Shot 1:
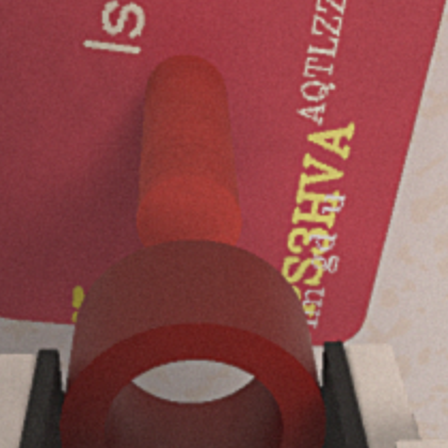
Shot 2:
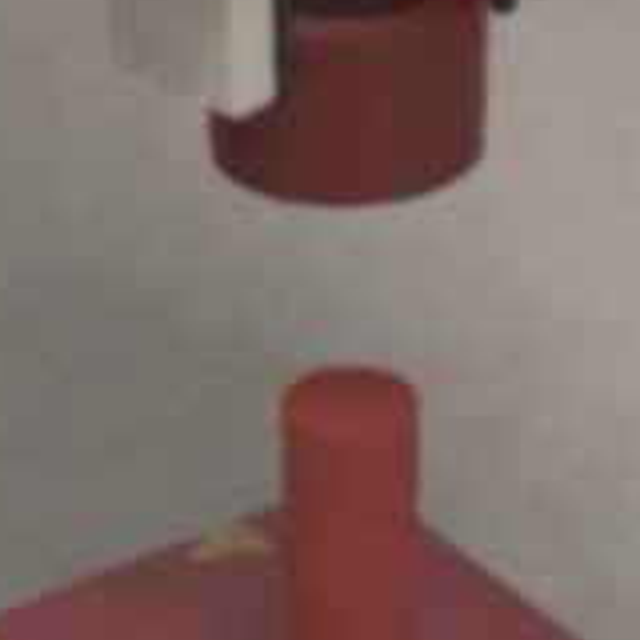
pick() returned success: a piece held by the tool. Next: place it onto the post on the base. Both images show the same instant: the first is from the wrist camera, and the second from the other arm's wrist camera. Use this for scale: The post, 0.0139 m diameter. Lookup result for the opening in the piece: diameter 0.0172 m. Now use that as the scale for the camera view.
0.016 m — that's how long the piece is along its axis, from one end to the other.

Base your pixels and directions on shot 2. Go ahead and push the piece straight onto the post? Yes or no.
Yes. It's lined up and straight, so push it straight on.
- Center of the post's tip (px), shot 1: x=189, y=223
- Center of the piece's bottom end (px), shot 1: x=192, y=340
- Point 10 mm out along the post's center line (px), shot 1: x=190, y=261
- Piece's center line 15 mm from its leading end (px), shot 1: x=194, y=428
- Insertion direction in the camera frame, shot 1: [-0.09, -0.55, 0.83]
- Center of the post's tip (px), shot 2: x=349, y=400
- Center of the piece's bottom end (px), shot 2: x=347, y=147
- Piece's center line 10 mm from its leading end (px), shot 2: x=346, y=44
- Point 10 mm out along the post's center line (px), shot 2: x=349, y=311
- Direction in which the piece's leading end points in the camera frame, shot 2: [0.05, 0.80, 0.60]
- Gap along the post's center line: 27.2 mm
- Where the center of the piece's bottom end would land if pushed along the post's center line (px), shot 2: x=349, y=400
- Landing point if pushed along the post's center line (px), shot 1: x=189, y=223
